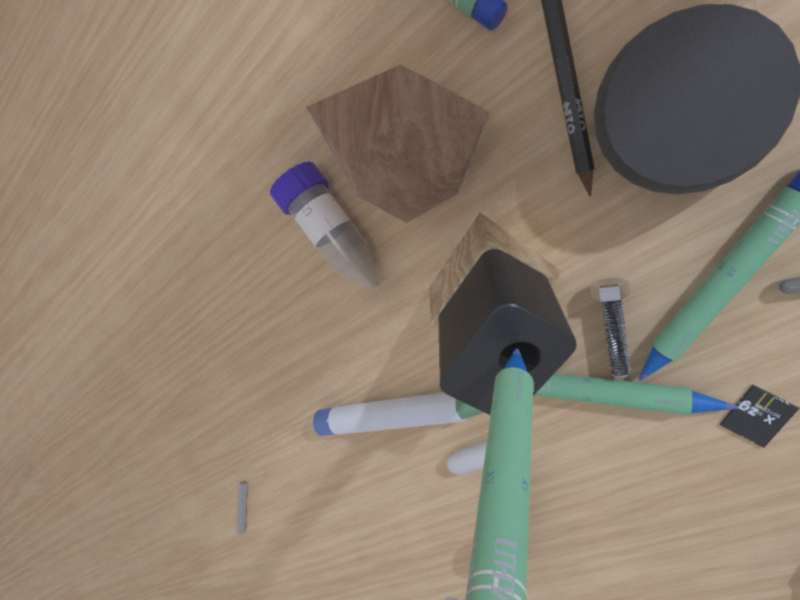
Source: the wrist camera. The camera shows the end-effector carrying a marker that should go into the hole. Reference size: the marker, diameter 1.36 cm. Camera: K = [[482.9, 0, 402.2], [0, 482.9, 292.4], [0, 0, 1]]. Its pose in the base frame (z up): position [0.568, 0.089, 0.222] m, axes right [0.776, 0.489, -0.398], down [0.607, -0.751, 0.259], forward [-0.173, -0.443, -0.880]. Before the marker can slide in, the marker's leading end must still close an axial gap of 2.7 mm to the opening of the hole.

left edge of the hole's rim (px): (500, 364)
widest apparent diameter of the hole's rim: 41 px
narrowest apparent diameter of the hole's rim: 32 px
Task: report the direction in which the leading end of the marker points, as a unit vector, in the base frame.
[-0.25, 0.12, -0.96]
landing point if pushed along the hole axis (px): (515, 346)
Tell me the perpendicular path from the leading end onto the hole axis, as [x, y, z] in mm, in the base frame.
[4.9, -4.5, -2.1]
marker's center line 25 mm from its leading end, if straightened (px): (527, 391)
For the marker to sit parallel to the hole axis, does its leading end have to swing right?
no
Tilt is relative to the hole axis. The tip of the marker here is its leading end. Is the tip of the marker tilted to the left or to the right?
The tip is tilted to the right.
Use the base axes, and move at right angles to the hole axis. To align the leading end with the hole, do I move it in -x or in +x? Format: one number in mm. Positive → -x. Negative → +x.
-4.9
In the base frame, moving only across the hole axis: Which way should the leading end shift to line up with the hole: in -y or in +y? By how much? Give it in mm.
4.5 mm -y
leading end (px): (516, 350)
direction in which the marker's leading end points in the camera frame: [0.25, -0.49, 0.84]
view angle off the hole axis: 38°
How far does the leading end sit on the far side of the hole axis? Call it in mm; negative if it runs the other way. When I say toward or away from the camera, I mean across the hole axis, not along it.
-7.0
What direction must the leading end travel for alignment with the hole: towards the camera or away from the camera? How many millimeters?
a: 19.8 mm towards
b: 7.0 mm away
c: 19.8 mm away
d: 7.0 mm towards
b
